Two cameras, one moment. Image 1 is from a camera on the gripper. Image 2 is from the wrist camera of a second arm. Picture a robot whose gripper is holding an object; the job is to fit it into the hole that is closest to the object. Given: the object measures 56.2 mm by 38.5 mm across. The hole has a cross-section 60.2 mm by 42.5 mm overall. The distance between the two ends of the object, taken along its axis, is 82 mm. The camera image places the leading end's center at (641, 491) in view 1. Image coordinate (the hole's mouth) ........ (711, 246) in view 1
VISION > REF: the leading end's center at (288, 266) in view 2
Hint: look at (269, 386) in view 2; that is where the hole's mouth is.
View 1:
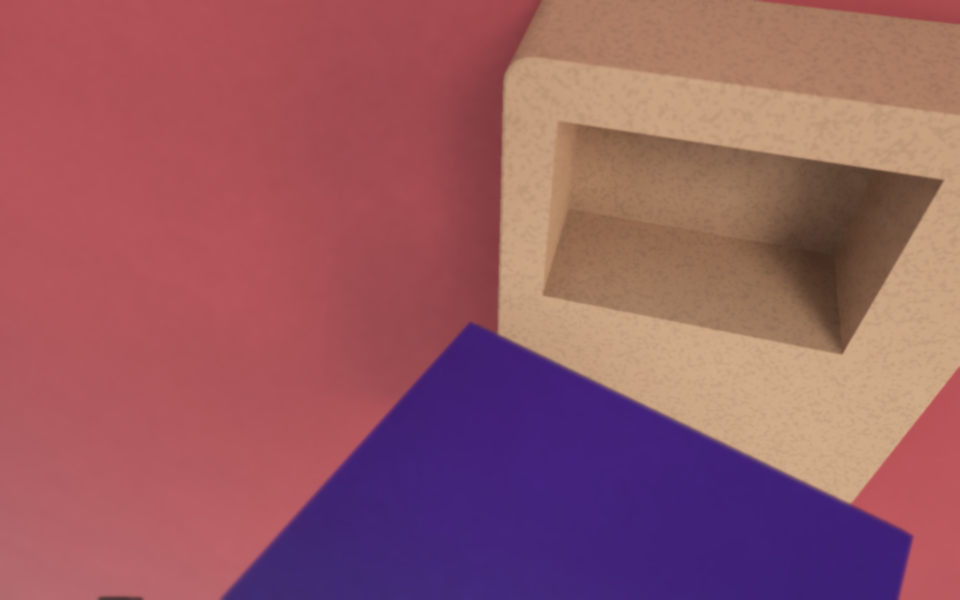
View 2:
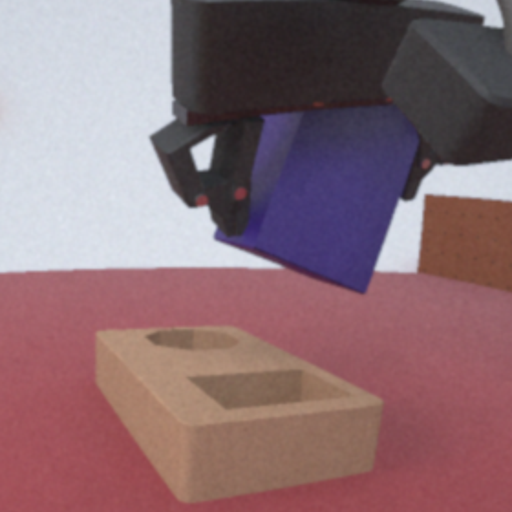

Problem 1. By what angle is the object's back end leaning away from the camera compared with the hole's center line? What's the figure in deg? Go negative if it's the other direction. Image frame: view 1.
-4

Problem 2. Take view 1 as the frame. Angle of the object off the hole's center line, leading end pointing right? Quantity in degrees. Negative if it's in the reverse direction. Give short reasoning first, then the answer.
Leading end at (641, 491)
10 mm back along its center line: (610, 549)
If it were straight, that would be at (631, 558)
The difference has a component of 22.8 px left
At about 7.82 px/mm, that's 22.8 / 7.82 = 2.9 mm
Its back end leans asin(2.9 / 10) = 17° that way, so its leading end points right
Final answer: +17
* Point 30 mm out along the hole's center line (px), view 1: (699, 373)
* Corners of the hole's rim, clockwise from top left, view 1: (557, 120), (944, 179), (842, 354), (542, 295)
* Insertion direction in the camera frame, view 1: [0.26, -0.71, 0.66]
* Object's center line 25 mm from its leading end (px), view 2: (308, 210)
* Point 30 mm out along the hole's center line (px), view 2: (275, 317)
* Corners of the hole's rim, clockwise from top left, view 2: (185, 376), (303, 368), (356, 396), (225, 409)
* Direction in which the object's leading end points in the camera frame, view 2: [-0.34, 0.92, 0.19]
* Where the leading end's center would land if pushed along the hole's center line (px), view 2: (278, 383)
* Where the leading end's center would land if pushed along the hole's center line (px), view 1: (674, 253)

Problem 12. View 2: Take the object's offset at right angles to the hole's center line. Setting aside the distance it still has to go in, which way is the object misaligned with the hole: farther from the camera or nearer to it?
Farther

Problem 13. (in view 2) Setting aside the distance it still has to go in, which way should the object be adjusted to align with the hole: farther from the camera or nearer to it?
Nearer
